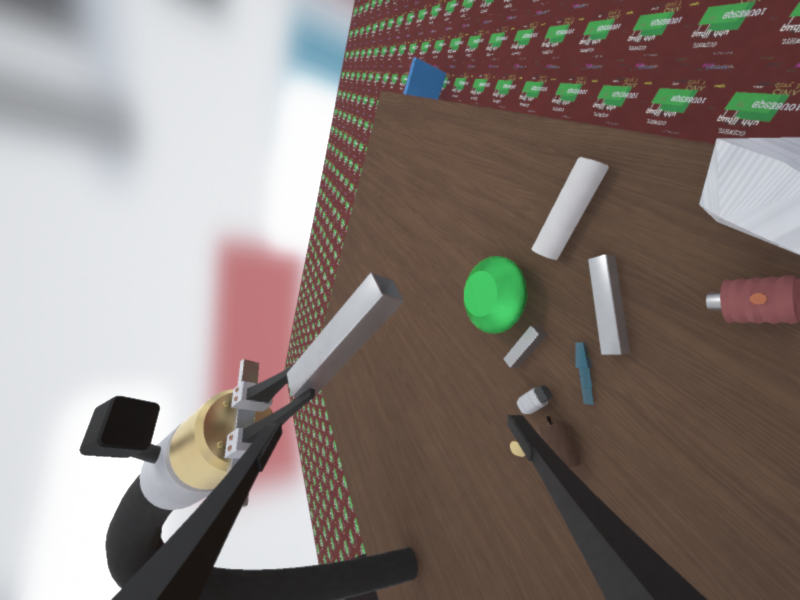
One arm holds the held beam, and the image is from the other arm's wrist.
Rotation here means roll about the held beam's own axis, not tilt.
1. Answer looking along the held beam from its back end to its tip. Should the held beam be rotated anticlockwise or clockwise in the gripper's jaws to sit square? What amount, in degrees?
8° anticlockwise
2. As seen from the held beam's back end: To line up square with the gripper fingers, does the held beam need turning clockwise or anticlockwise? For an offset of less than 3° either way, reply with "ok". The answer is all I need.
Anticlockwise
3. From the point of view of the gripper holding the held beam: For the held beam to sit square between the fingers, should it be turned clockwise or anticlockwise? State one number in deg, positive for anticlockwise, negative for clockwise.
8
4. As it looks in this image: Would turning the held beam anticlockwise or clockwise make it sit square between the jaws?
Clockwise
